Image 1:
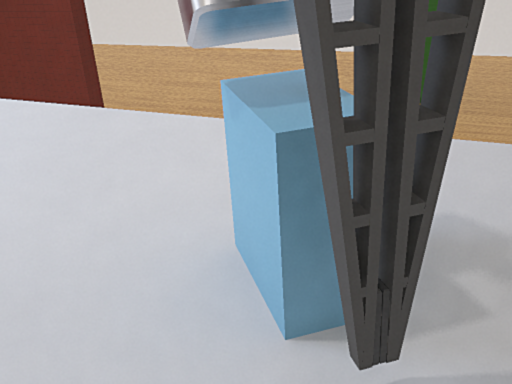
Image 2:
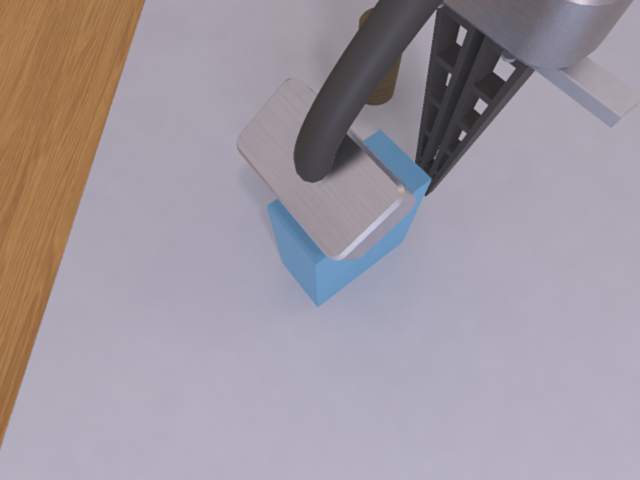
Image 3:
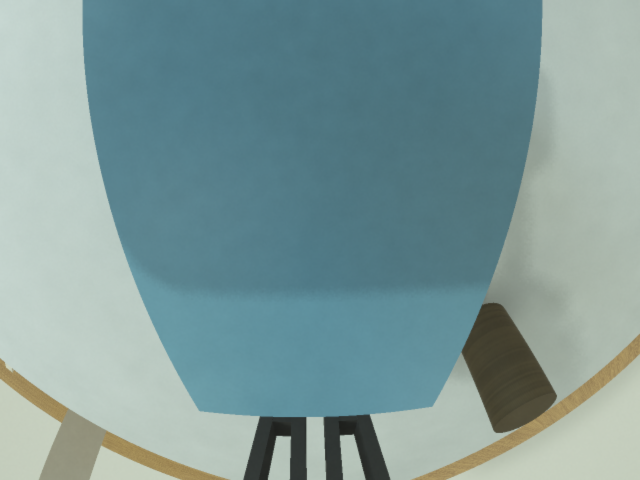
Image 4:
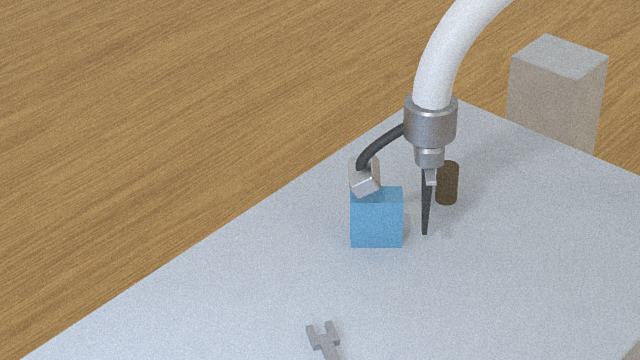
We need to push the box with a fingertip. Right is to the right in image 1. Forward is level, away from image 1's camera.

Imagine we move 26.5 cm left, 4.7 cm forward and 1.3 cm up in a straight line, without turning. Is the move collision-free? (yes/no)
yes
